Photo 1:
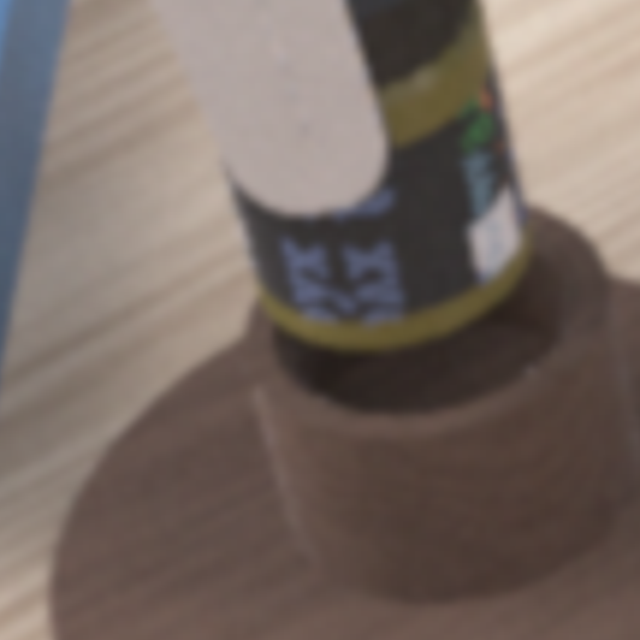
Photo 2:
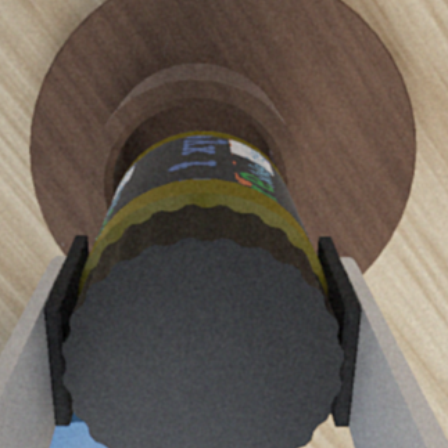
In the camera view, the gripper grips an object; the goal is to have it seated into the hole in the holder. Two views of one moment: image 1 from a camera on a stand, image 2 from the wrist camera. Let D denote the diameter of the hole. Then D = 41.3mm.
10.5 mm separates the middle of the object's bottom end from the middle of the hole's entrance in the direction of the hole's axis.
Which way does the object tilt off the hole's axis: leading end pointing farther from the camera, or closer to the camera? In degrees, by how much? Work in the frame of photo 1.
0 deg
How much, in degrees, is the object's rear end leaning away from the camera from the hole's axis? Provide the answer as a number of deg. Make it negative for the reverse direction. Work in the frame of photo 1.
0
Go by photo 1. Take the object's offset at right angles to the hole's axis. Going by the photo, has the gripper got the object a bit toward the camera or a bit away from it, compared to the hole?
A bit toward the camera, 1.3 mm.
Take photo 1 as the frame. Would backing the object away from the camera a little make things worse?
No
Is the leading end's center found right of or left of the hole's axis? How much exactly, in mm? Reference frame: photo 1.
Left, 2.8 mm
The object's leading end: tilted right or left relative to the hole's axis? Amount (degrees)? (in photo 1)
0 deg
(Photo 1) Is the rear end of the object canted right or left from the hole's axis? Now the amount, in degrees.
0 deg
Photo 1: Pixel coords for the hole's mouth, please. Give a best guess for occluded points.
(426, 311)
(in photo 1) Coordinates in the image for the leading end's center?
(396, 265)
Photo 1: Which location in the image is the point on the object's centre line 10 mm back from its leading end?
(383, 212)
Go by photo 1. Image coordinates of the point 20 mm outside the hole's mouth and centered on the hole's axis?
(402, 205)
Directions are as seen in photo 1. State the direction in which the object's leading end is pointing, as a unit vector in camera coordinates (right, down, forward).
[0.09, 0.79, 0.60]
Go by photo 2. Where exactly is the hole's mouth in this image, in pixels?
(195, 187)
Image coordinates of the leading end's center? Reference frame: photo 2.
(202, 212)
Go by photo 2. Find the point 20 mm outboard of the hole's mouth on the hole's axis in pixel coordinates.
(194, 218)
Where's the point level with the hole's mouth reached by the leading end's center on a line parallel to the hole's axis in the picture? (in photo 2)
(202, 197)
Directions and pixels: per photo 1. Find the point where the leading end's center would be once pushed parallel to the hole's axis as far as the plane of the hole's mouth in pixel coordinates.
(409, 320)
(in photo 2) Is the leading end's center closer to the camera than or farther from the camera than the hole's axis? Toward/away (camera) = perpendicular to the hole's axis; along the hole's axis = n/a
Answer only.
Farther
